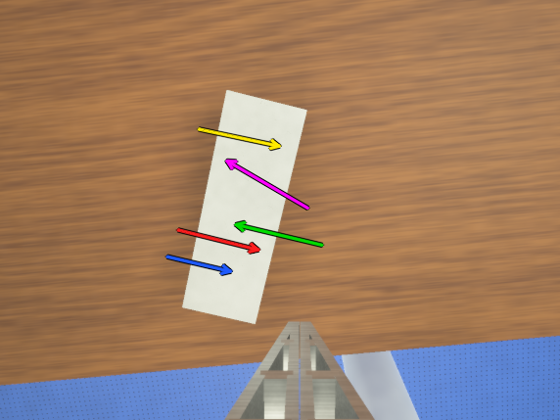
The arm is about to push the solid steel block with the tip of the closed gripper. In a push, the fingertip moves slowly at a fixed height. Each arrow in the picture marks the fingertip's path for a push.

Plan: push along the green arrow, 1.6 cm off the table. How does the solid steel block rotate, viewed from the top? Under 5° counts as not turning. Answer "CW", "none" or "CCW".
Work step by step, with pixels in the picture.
The push goes from (321, 245) to (236, 224).
In the picture, it goes mostly left.
The center of mass is at (247, 205). Projected to the push's height, it's at (250, 202).
The push's line passes below the center of mass.
Pushing left, below the center of mass, turns it clockwise.
Answer: CW
